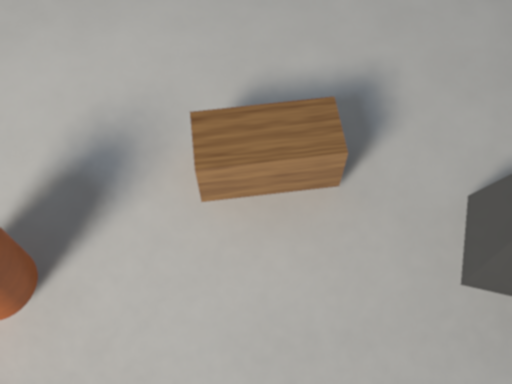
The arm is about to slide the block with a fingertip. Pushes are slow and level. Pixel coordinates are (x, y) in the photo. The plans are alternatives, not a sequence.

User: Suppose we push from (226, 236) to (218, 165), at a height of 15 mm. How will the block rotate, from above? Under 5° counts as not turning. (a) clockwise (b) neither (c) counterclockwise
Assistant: a

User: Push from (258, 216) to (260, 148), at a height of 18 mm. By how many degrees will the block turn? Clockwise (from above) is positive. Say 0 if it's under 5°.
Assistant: 24

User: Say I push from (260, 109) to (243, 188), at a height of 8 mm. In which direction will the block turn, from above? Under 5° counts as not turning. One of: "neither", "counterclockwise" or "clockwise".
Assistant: counterclockwise
